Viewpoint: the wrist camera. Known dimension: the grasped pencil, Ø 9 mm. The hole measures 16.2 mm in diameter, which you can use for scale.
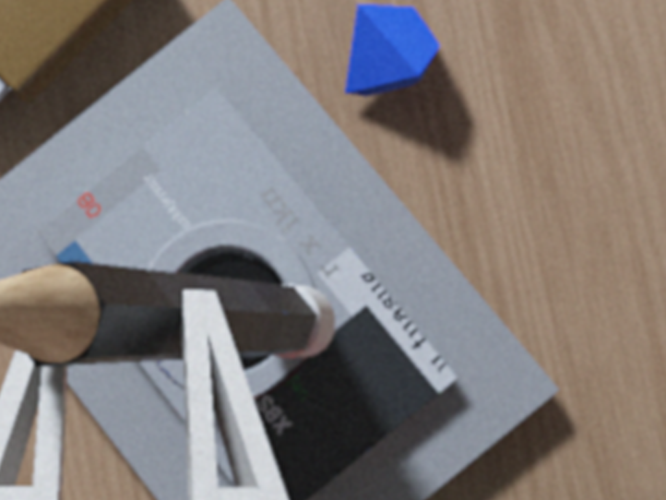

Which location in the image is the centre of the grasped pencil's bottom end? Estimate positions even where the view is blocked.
[302, 321]

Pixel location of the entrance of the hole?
[227, 309]

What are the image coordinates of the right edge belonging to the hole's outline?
[290, 309]

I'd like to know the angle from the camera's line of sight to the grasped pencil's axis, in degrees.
14°

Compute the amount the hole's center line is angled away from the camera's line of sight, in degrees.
3°

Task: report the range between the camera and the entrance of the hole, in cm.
20.5 cm

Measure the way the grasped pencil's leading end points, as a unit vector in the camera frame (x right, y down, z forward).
[0.35, 0.14, 0.92]

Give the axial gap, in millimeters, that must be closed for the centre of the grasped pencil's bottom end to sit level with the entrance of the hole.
Hard to tell from nearly end-on: roughly 0 to 4 mm. A look from the side would settle it.

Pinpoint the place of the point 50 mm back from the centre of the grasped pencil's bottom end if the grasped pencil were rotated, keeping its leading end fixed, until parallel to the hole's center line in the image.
[308, 311]

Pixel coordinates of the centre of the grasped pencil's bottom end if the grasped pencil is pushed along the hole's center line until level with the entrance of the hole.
[302, 321]

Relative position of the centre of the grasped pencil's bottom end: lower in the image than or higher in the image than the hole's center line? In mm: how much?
lower, 1.6 mm

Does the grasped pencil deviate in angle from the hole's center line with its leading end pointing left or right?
right

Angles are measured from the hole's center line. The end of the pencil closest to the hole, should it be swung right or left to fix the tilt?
It should be swung left.

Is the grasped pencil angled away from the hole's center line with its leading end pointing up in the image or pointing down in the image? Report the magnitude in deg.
up, 1°
